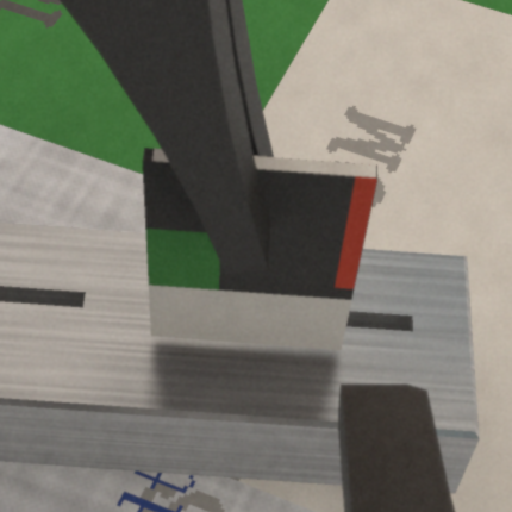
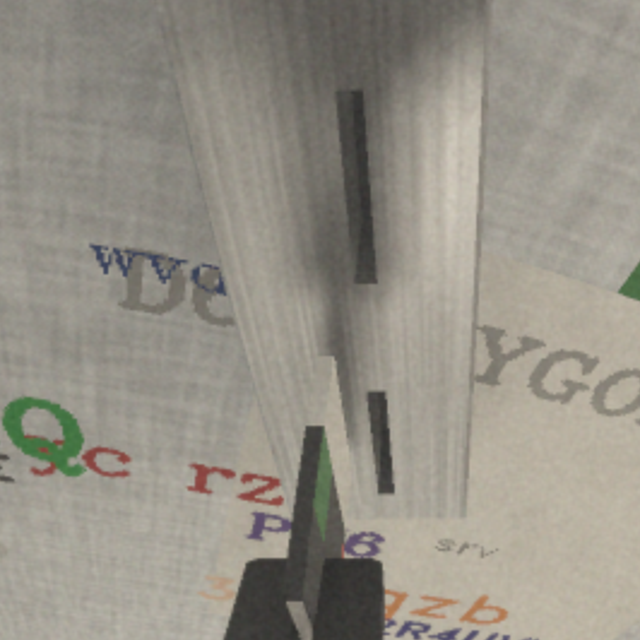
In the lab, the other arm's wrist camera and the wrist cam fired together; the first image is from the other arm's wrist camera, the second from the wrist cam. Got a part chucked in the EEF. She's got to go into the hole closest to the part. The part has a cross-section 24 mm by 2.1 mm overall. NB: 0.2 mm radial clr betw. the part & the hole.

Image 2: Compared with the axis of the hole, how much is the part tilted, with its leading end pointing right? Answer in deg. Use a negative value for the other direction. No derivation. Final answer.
+1

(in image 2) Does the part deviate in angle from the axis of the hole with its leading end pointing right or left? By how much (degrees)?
Right, 1 deg

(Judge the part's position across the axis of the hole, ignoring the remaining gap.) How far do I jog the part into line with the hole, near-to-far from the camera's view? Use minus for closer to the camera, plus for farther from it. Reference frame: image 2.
+8.6 mm

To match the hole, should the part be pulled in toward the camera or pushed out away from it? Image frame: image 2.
Pushed out

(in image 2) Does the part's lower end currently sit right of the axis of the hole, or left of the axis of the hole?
Left

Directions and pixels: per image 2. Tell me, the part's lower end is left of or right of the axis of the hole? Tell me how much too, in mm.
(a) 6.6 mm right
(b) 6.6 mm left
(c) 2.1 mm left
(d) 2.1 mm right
b

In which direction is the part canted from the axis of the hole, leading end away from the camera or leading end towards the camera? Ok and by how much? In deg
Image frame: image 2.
0 deg
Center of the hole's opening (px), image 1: [319, 316]
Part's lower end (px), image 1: [246, 337]
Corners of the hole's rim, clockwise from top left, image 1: [227, 302], [412, 315], [413, 331], [225, 318]
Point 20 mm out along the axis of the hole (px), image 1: [336, 214]
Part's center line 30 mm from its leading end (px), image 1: [259, 176]
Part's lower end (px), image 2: [336, 417]
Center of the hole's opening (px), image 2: [381, 447]
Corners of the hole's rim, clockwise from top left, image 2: [366, 391], [386, 391], [394, 494], [378, 494]
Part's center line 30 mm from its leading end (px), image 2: [312, 626]
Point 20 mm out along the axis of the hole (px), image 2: [375, 571]
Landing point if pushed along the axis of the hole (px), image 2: [337, 406]
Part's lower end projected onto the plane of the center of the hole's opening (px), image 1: [245, 345]
